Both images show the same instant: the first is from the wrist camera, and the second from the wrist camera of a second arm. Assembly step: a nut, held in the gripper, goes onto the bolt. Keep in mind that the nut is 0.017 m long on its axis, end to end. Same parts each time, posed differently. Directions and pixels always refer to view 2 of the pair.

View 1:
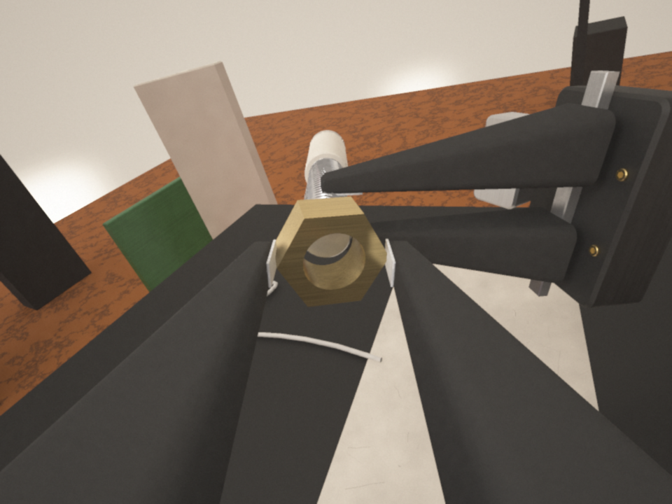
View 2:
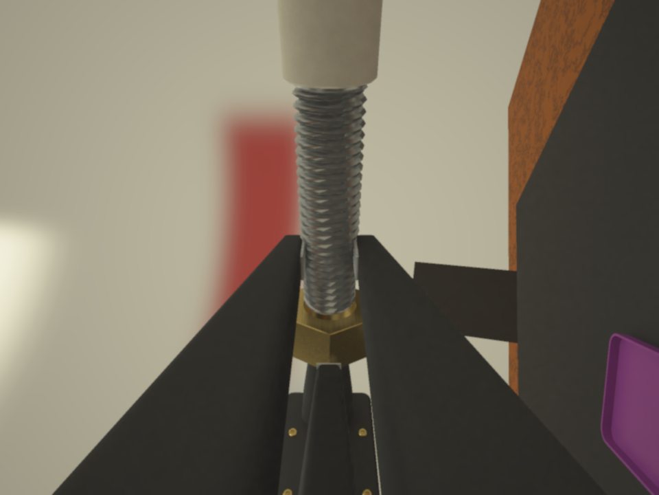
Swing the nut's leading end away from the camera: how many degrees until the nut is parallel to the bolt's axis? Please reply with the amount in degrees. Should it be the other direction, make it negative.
-11
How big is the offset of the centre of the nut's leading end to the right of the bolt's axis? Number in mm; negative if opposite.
0.1
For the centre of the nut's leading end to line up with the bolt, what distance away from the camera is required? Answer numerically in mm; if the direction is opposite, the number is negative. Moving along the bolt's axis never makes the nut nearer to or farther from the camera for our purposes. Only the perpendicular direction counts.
0.0
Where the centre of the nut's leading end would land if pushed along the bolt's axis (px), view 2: [329, 297]

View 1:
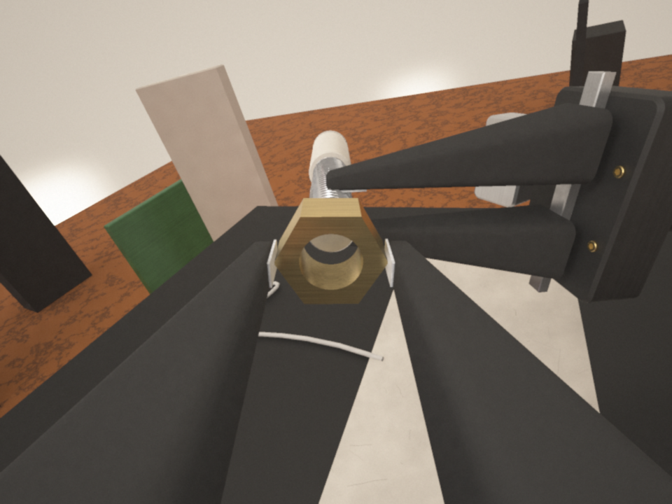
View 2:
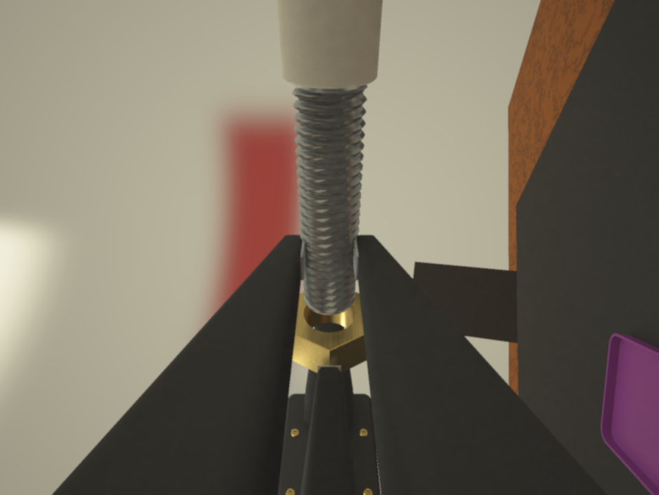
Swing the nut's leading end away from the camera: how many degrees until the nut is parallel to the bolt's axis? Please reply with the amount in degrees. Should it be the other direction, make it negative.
0
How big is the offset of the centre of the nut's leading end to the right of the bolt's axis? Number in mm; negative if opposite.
0.0
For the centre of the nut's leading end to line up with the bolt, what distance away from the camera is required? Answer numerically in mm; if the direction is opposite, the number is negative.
0.0
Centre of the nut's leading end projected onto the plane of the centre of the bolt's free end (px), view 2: [329, 297]

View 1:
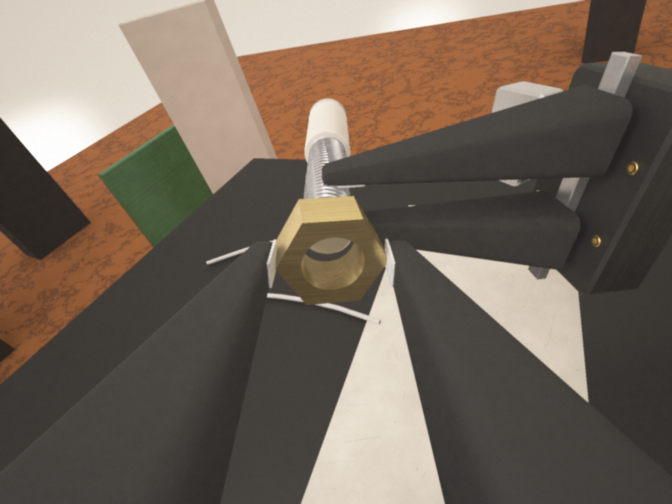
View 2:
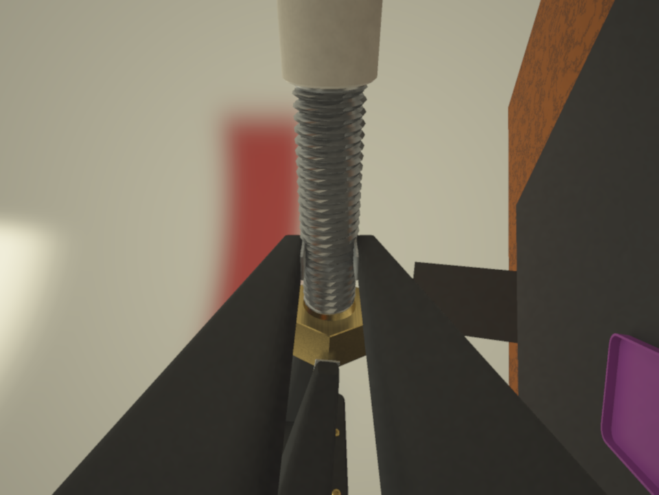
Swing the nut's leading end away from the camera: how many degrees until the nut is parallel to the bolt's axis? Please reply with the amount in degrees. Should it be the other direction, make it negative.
-7
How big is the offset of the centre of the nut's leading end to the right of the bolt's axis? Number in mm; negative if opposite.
0.0
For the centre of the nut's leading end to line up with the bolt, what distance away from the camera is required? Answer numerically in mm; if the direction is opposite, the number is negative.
0.2
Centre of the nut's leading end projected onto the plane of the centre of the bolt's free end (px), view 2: [329, 297]
